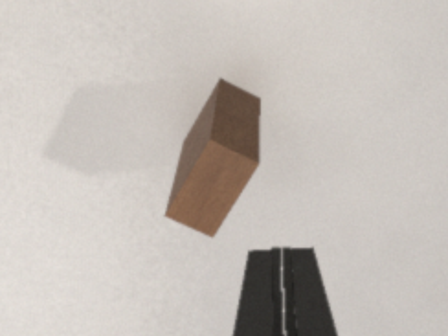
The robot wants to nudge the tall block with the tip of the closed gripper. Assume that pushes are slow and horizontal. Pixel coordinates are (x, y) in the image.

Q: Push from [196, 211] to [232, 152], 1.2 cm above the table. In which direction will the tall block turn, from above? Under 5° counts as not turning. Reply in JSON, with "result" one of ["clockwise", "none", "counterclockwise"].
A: {"result": "counterclockwise"}
